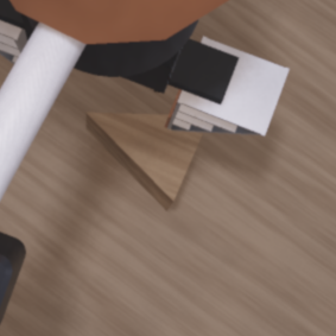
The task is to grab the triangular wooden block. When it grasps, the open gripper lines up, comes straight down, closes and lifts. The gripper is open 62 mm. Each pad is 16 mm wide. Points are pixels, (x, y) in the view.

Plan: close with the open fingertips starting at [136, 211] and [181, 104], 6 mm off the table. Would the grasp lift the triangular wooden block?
Yes.
